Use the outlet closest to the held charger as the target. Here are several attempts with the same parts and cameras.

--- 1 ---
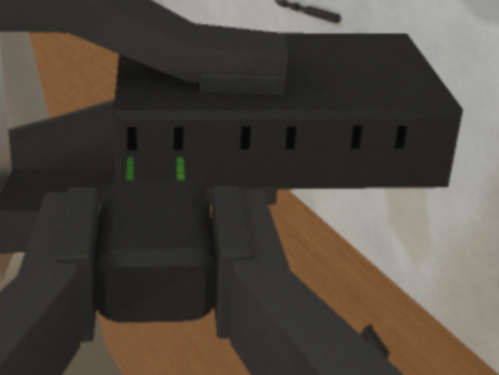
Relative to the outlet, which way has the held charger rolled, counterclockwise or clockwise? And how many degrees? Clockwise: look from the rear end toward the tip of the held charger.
0°
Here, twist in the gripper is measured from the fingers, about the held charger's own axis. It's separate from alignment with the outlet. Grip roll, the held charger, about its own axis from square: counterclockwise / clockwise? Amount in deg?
0°
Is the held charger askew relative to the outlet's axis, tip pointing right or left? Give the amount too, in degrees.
0°
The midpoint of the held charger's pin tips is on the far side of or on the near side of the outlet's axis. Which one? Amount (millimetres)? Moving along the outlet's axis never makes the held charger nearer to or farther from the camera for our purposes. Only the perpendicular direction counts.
0.0 mm

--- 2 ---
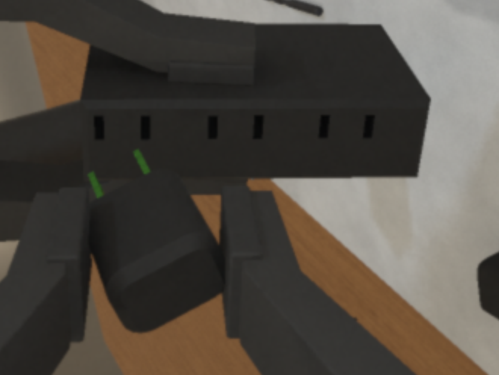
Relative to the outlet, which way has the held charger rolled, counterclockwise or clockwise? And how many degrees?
counterclockwise, 21°
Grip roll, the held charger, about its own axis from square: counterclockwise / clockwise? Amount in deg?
counterclockwise, 21°
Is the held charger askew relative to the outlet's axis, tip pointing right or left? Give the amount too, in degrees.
left, 16°
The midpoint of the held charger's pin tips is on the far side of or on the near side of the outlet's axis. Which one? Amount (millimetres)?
far side, 2.5 mm

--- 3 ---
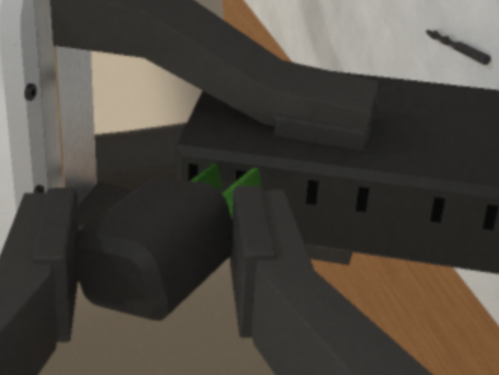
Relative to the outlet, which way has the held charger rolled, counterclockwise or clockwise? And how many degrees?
counterclockwise, 17°
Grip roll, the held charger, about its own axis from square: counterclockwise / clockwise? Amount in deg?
counterclockwise, 18°
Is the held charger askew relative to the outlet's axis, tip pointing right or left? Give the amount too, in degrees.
right, 22°
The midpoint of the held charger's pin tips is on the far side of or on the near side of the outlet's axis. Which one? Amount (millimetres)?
near side, 5.4 mm

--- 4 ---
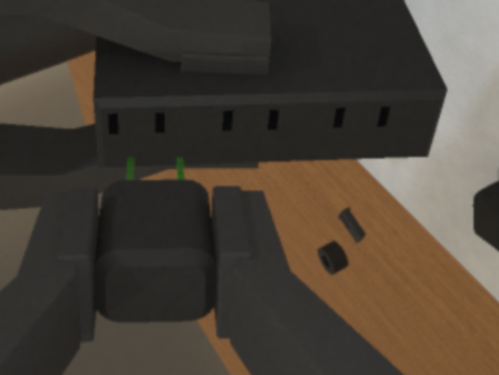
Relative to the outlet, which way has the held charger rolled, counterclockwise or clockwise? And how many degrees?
clockwise, 1°
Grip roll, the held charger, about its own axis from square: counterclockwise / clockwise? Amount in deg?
0°
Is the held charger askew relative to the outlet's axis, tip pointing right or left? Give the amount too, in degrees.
right, 1°
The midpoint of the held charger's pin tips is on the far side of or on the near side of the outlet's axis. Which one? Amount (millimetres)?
far side, 1.1 mm

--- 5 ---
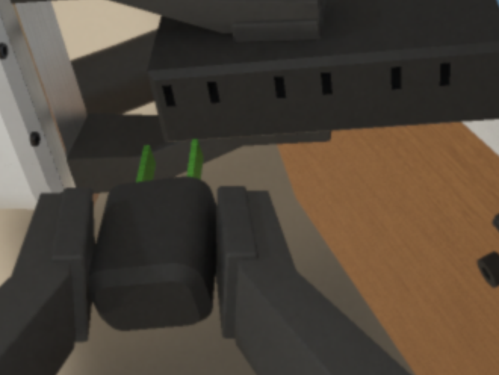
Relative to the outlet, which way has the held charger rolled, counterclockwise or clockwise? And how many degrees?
counterclockwise, 4°
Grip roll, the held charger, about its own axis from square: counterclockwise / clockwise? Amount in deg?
counterclockwise, 16°
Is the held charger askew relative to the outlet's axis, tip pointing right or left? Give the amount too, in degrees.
left, 1°
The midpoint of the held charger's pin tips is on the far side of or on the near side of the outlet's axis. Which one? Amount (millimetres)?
far side, 0.4 mm

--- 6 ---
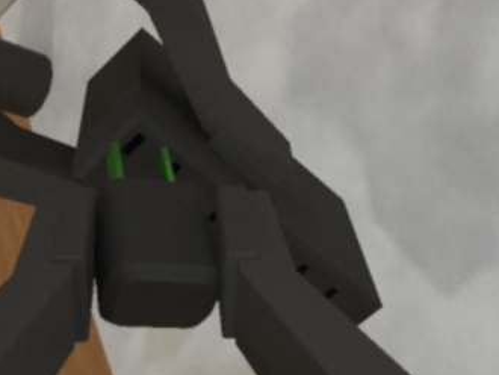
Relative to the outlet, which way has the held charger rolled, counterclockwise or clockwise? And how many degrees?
counterclockwise, 30°
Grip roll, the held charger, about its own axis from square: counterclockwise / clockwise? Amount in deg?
clockwise, 14°
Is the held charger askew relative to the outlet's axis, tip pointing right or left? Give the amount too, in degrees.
left, 8°
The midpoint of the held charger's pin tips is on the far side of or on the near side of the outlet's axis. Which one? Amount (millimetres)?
near side, 2.8 mm
